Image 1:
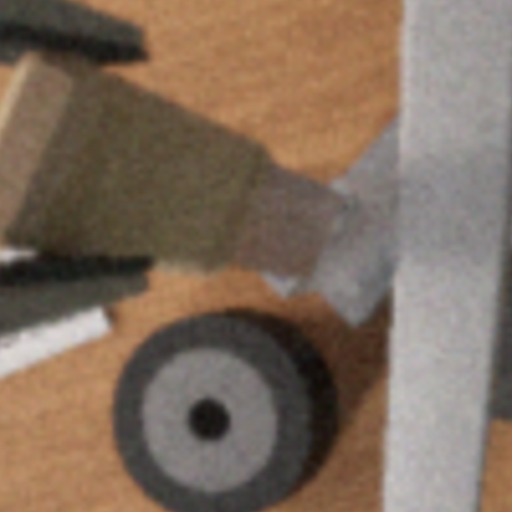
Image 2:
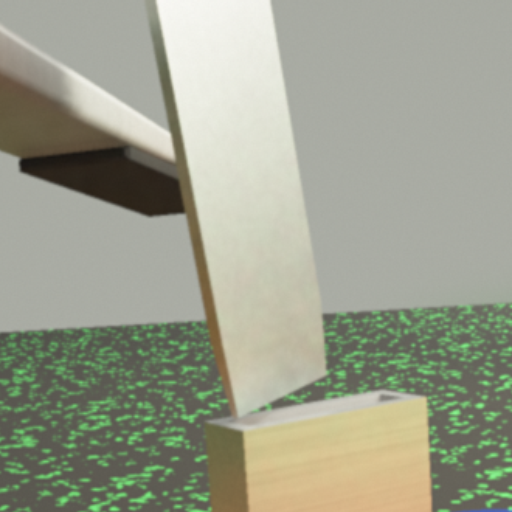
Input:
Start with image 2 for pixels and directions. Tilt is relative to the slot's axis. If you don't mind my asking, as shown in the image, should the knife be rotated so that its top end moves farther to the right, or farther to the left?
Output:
Its top end should move 6.3° farther to the right.
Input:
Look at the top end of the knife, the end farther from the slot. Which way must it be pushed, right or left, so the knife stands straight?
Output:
Right
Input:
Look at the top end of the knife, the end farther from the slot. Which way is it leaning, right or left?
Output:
Left
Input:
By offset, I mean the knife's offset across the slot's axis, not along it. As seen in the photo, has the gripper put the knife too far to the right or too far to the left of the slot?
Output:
It has put it too far to the left.
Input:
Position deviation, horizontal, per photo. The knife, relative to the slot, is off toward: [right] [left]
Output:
Left
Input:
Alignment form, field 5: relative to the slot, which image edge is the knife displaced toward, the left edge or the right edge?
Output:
Left edge
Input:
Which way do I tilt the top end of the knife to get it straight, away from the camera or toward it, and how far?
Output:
Away from the camera, 4.0 degrees
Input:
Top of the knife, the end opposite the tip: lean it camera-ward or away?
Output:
Away
